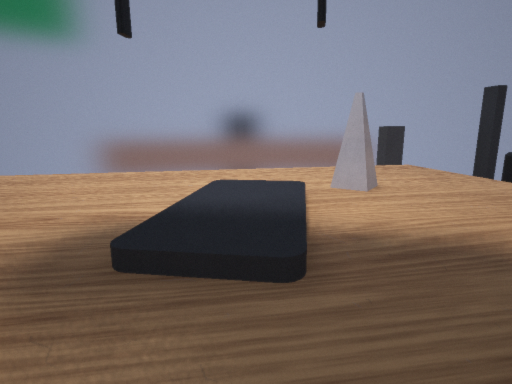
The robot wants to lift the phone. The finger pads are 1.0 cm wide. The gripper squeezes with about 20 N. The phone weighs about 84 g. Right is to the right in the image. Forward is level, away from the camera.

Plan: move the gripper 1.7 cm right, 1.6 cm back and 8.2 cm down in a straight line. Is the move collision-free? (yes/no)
yes
